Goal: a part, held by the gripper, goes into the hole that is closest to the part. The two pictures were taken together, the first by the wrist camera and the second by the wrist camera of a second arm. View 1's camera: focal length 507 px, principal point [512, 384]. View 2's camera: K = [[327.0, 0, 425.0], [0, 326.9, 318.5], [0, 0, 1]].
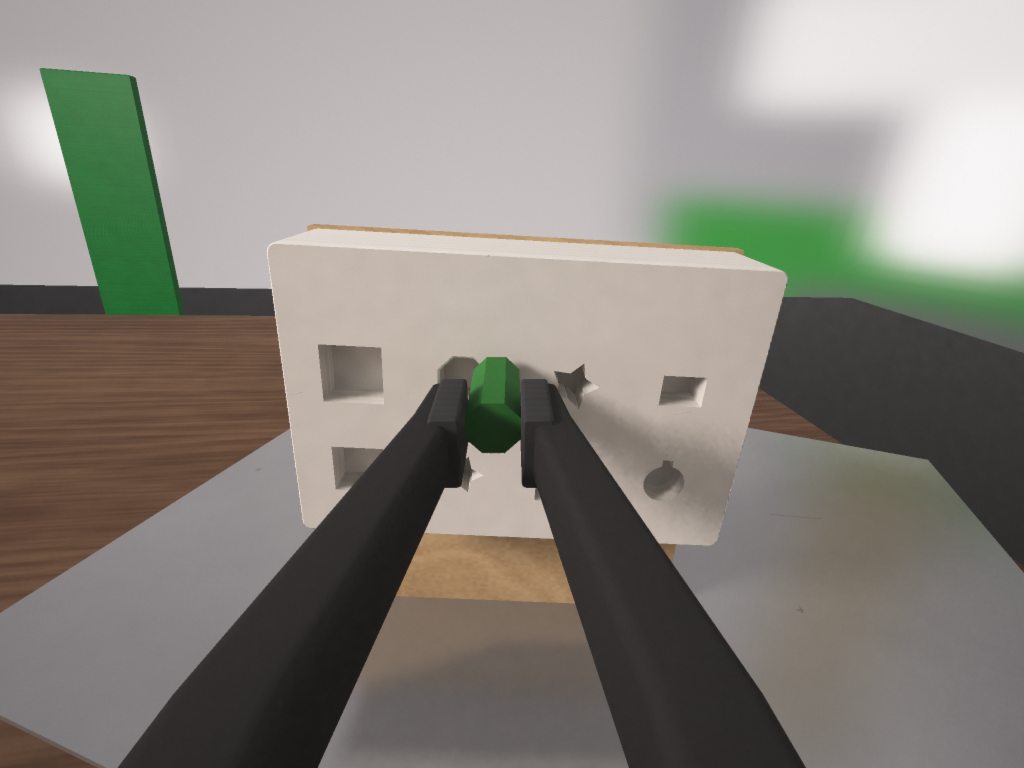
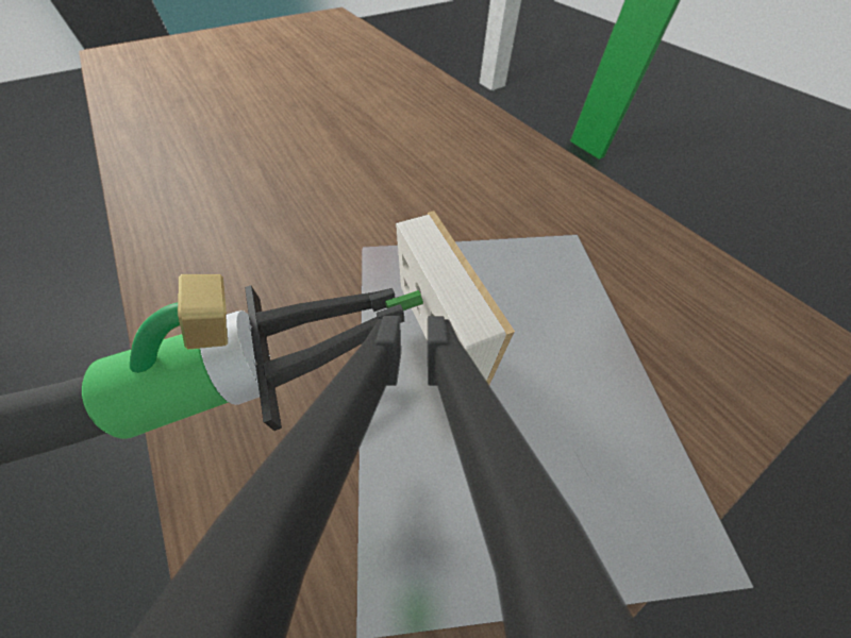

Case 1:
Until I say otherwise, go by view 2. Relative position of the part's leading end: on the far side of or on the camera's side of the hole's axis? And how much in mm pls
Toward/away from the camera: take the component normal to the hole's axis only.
7.7 mm to the camera's side
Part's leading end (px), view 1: [496, 378]
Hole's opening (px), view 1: [463, 380]
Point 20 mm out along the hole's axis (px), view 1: [456, 410]
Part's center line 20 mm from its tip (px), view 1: [494, 408]
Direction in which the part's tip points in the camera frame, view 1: [0.00, -0.40, 0.92]
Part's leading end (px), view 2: [420, 297]
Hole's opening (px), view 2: [418, 290]
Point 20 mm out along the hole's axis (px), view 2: [398, 296]
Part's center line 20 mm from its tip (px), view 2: [399, 304]
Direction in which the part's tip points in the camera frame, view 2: [0.92, -0.32, 0.23]
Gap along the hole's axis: 2.4 mm
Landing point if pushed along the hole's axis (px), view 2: [422, 296]
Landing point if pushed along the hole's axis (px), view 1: [496, 374]
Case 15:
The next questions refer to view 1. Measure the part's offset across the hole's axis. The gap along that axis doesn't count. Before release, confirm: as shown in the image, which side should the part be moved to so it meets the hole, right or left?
Left
